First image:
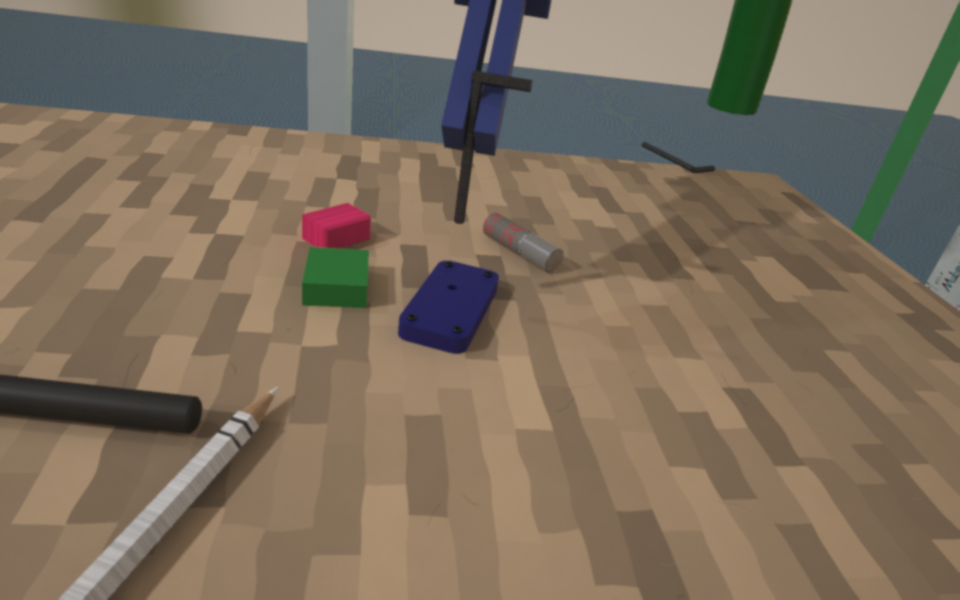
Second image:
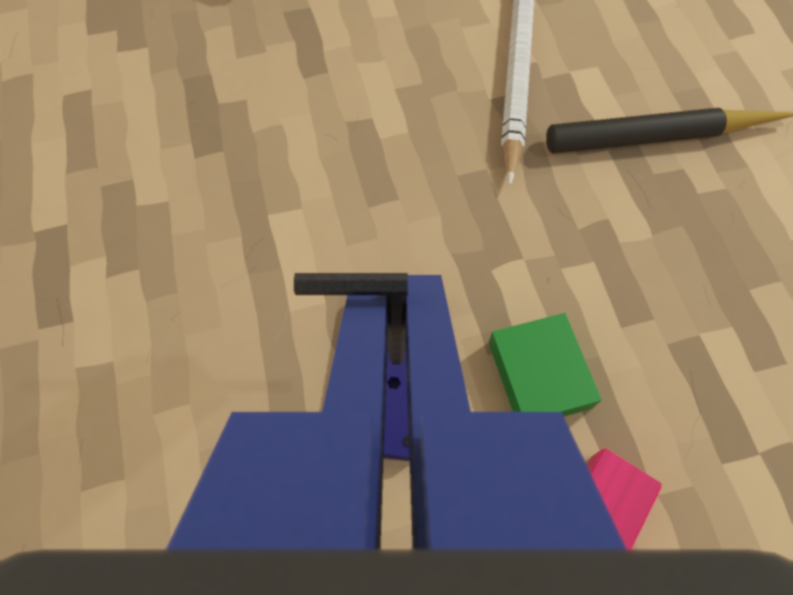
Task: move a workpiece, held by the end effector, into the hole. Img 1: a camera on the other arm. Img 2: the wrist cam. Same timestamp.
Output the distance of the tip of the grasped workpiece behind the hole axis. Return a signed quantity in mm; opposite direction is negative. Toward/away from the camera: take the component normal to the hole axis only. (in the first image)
+2.2
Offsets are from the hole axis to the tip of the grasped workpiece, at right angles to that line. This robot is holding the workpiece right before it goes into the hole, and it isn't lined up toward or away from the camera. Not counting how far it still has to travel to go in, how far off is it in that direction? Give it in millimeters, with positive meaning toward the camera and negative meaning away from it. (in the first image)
-2.2 mm
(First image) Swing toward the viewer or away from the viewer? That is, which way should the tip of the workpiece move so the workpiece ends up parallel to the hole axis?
away
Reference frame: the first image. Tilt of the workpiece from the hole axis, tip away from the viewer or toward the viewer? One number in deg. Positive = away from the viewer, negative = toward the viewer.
-4
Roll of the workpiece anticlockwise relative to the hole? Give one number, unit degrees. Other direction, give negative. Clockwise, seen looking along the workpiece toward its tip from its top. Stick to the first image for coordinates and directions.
+7
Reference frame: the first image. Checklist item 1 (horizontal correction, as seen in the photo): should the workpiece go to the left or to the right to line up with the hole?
Right
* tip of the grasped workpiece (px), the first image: (458, 222)
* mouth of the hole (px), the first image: (452, 287)
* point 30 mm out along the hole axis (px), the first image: (459, 229)
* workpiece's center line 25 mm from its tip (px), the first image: (466, 167)
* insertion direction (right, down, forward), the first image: [-0.13, 0.85, 0.52]
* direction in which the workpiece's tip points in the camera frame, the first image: [-0.14, 0.88, 0.45]
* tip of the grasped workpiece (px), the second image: (396, 358)
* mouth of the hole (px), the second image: (393, 382)
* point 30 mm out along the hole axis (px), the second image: (393, 354)
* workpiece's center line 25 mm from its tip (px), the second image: (396, 334)
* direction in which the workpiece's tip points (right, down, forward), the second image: [0.00, 0.35, 0.94]
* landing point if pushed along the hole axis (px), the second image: (396, 388)
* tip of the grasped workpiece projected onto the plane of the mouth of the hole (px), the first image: (451, 284)
